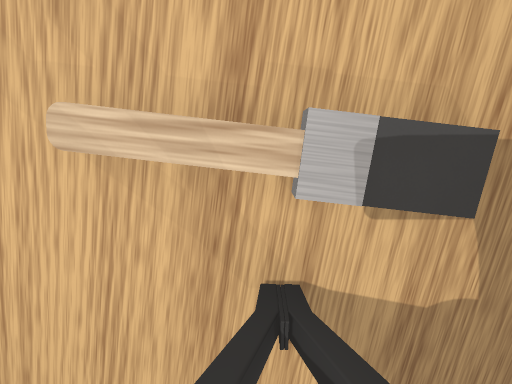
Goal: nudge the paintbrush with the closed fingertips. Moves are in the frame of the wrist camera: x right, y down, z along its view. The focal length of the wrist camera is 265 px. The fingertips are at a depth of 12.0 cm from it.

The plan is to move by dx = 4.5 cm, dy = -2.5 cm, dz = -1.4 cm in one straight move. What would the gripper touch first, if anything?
Nothing

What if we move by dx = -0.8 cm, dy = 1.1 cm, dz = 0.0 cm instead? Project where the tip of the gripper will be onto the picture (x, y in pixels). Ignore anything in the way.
(262, 321)

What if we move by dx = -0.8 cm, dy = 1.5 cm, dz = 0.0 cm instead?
(262, 329)

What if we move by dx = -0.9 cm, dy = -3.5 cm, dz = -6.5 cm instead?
(265, 249)
